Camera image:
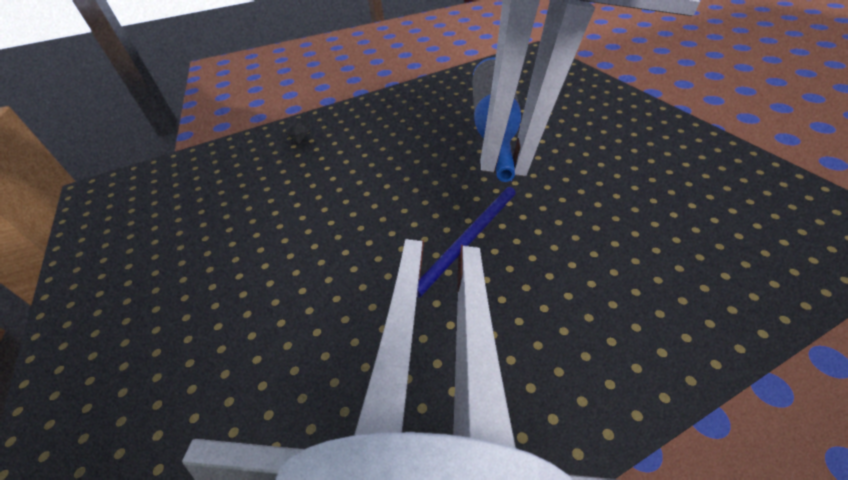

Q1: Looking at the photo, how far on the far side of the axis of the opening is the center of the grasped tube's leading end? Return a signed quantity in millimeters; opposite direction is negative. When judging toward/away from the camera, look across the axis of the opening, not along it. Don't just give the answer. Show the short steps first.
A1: Tip at [510, 191], opening at [506, 174]
Gap along the axis ≈ 19.8 mm
Pushed straight in, it lands at [507, 169]
Its miss has a component of 4.7 px nearer to the camera
Scale that way ≈ 1.63 px/mm
Offset = 4.7 / 1.63 = 2.9 mm
So: -2.9

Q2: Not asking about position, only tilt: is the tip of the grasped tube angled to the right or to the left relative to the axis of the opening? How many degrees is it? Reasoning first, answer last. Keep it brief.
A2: Tip at [510, 191]
50 mm back along its center line: [450, 255]
If it were straight, that would be at [522, 265]
The difference has a component of 70.4 px to the left
At about 2.48 px/mm, that's 70.4 / 2.48 = 28.4 mm
Its tail end leans asin(28.4 / 50) = 35° that way, so its tip points to the right
So: 35 degrees right
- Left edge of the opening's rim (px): [500, 175]
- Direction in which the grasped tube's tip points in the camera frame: [0.60, -0.59, 0.54]
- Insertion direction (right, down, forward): [0.05, -0.66, 0.75]
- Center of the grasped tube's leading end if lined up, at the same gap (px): [509, 196]
